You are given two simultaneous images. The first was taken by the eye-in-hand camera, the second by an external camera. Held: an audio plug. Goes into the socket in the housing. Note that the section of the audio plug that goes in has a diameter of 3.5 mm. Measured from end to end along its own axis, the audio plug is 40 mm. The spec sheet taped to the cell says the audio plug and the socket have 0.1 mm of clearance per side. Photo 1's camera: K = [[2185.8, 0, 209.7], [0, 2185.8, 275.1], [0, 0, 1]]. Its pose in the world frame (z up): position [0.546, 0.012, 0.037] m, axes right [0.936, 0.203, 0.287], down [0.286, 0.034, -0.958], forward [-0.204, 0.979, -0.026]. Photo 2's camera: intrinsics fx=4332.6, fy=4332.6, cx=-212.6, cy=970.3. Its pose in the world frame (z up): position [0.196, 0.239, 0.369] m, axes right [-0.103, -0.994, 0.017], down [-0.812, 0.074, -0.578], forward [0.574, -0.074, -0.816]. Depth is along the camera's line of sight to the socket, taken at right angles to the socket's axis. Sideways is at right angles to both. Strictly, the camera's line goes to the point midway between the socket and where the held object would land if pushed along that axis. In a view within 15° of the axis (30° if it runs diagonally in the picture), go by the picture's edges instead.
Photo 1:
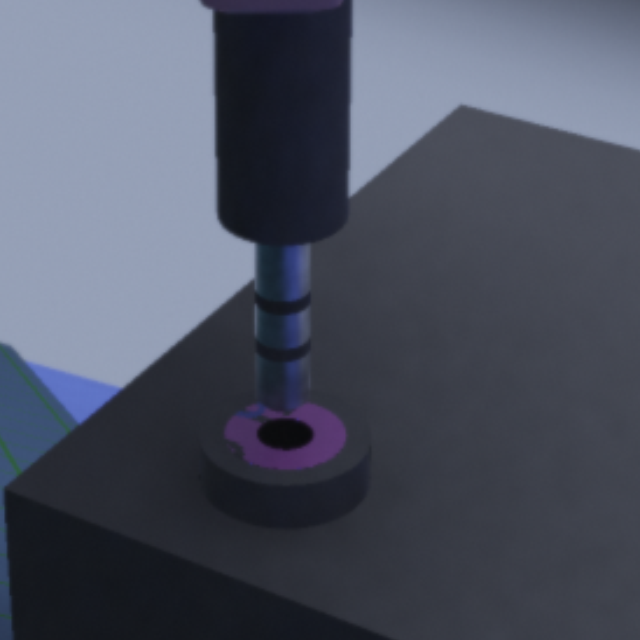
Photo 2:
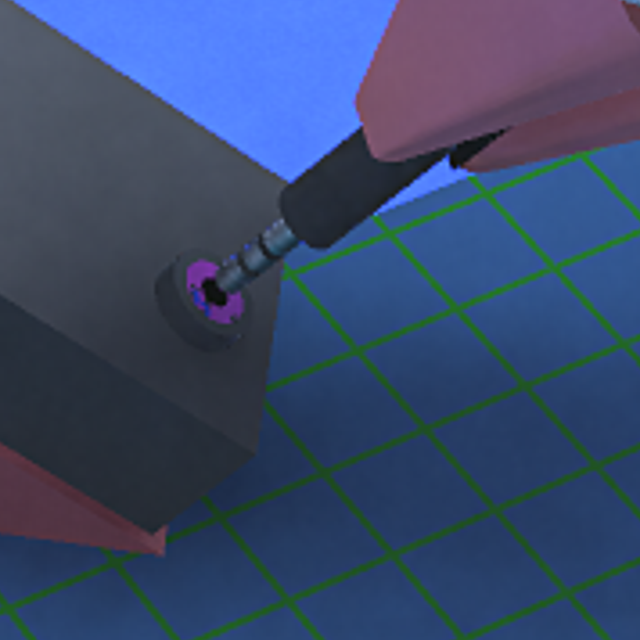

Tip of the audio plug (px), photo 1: (282, 401)
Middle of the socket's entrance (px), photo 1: (285, 434)
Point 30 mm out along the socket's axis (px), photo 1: (291, 6)
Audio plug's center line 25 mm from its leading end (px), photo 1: (282, 49)
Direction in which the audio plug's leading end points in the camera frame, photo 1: [0.02, 0.85, 0.52]
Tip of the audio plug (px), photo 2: (223, 283)
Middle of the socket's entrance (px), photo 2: (214, 292)
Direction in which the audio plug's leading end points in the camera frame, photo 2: [-0.57, 0.39, 0.72]
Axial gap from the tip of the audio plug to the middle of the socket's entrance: 2.2 mm
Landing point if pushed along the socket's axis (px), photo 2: (211, 293)
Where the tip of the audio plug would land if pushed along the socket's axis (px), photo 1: (282, 429)
